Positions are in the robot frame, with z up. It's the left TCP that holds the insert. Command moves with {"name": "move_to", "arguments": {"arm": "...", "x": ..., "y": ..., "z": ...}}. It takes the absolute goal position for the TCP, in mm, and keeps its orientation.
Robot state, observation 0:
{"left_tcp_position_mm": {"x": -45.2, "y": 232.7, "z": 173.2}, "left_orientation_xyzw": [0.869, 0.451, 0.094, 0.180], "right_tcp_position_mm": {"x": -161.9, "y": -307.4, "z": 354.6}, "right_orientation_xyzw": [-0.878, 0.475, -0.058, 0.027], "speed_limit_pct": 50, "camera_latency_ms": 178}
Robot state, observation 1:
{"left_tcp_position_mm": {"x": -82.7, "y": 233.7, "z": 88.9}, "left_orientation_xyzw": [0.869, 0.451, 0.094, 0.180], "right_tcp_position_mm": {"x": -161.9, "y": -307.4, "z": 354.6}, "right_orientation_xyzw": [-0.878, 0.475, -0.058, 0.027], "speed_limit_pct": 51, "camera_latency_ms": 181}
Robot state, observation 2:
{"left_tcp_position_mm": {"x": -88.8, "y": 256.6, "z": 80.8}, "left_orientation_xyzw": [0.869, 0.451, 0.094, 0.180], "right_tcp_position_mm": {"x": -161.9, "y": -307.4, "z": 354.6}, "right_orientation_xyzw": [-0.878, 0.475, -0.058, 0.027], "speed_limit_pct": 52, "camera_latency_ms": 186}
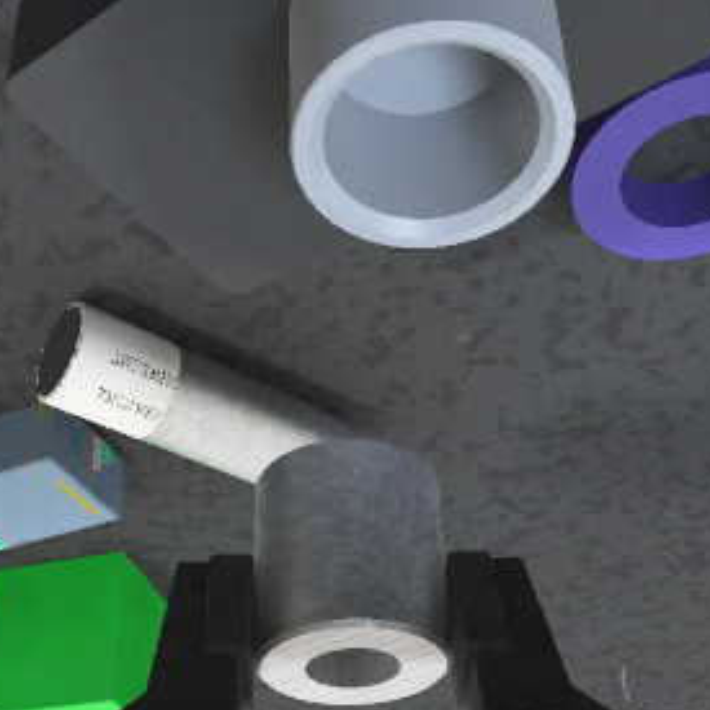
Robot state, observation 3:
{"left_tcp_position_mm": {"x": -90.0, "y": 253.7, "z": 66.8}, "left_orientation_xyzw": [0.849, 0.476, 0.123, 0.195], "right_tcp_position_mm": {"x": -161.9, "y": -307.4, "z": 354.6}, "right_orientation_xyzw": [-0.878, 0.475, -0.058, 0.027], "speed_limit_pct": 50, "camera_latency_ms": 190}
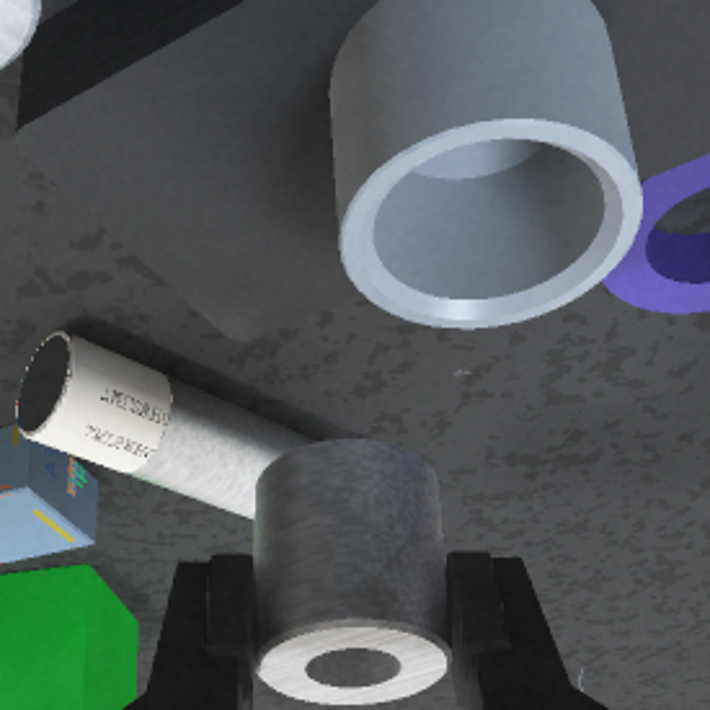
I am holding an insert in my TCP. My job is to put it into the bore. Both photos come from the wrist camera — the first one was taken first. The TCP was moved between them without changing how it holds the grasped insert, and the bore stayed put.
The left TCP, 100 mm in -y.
{"name": "move_to", "arguments": {"arm": "left", "x": -90.0, "y": 153.7, "z": 66.8}}
